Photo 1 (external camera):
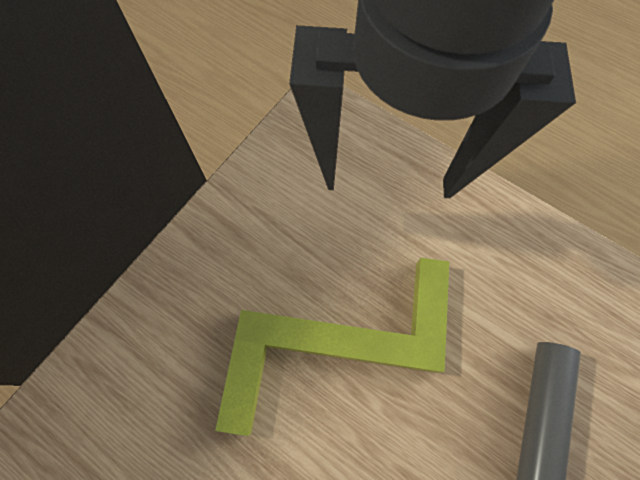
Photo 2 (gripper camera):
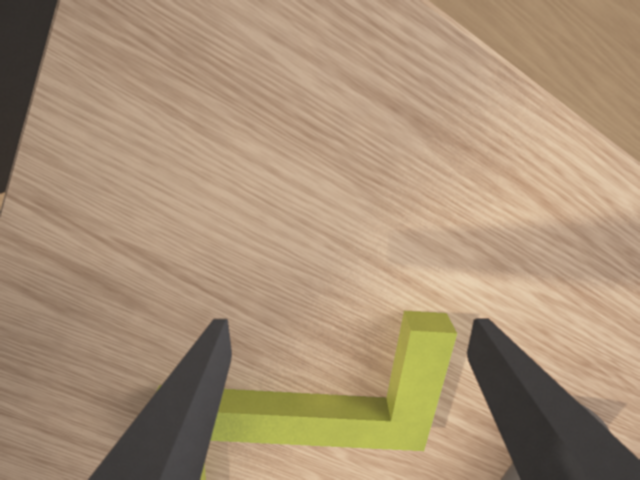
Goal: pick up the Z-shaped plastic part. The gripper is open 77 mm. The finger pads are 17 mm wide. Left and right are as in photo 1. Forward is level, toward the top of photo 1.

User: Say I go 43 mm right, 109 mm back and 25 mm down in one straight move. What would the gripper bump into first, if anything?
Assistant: Nothing
